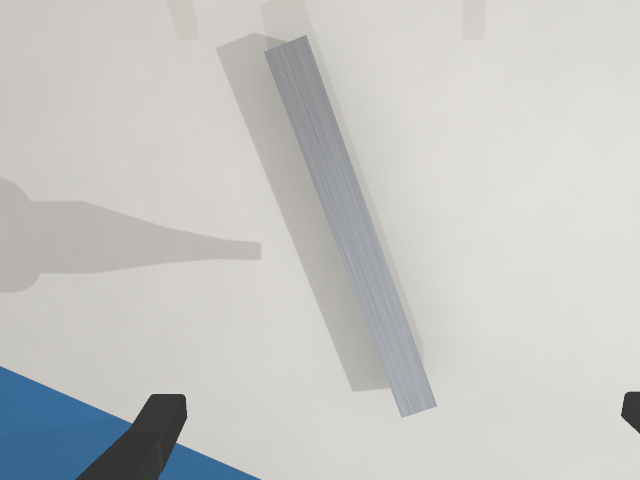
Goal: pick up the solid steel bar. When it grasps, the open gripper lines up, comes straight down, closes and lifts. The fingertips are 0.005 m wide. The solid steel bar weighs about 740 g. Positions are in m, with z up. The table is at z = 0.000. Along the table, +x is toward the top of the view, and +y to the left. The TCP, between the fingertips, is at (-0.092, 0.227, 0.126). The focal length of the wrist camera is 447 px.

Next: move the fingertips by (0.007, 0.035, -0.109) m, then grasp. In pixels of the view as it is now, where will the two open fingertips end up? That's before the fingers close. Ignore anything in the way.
(176, 260) and (402, 259)

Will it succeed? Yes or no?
Yes
